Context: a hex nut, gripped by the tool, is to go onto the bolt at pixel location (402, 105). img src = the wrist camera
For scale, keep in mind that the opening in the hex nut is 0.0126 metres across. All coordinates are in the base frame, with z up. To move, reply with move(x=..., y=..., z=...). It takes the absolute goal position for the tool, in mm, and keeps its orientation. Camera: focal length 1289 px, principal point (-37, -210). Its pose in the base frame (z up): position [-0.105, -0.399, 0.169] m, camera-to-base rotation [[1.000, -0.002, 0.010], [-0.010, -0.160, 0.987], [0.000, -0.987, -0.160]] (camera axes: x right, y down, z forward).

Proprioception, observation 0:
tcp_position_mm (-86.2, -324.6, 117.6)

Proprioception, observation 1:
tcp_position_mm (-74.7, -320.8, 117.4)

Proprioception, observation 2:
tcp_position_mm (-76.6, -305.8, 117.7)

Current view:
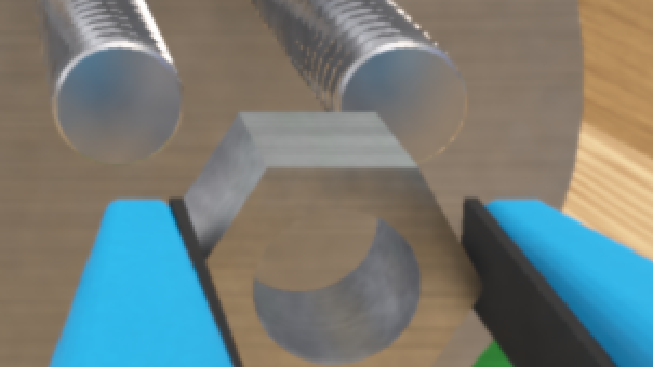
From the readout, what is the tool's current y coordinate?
-305.8
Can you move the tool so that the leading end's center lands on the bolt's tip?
move(x=-65.9, y=-298.2, z=124.5)
